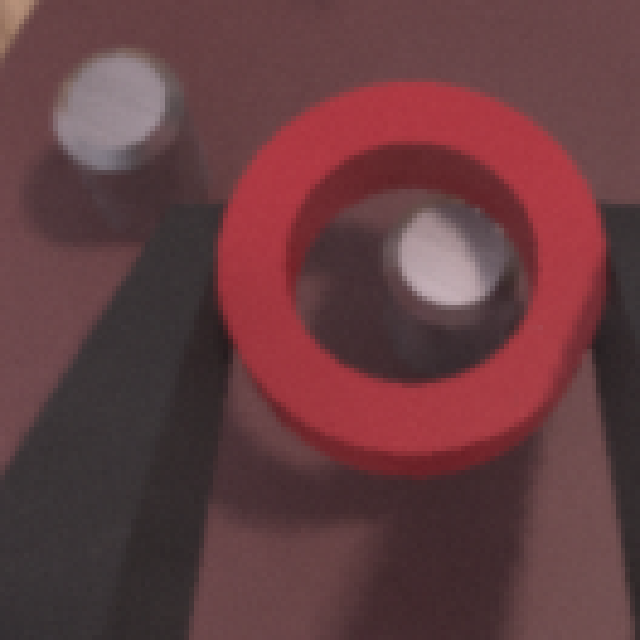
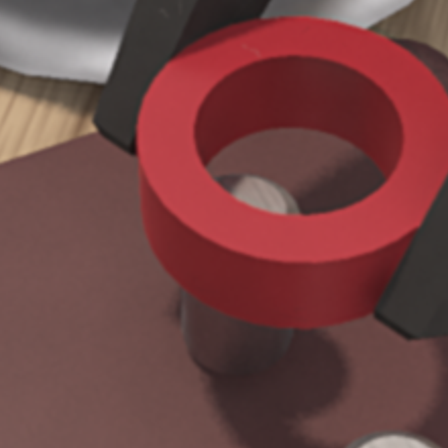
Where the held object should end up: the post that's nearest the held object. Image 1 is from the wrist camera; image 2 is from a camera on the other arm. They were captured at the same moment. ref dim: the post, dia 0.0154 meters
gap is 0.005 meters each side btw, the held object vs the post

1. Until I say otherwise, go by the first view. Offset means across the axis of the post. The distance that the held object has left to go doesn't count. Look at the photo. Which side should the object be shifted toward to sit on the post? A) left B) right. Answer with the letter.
B
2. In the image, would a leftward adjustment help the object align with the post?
No
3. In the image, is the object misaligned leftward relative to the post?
Yes
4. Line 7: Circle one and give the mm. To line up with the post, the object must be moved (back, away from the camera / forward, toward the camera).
Back, away from the camera, 5.4 mm
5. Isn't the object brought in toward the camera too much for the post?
Yes
